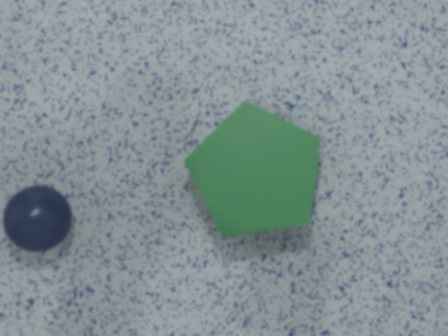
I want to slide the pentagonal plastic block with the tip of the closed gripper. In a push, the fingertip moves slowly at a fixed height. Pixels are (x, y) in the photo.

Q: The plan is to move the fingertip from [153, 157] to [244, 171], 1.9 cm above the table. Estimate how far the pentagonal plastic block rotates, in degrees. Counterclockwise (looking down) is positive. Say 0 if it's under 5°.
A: 0
